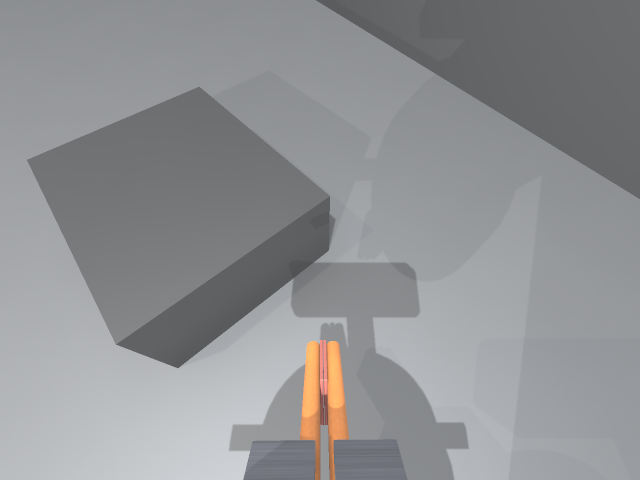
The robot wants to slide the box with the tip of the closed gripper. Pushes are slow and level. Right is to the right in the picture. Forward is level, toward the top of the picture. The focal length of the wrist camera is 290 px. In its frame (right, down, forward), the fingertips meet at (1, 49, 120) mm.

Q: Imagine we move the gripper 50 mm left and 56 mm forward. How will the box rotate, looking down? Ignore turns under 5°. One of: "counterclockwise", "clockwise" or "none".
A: none

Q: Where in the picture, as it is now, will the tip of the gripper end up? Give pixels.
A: (225, 244)

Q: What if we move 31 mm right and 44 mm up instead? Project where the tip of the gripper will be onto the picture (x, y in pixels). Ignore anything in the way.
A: (433, 330)

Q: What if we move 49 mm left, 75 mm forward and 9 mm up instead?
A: (229, 204)

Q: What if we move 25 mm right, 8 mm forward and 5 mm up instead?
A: (383, 336)

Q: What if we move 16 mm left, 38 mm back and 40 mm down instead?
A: (289, 463)

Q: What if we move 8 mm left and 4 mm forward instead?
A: (304, 349)

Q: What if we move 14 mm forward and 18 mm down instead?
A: (323, 336)

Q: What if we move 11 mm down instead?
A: (323, 364)
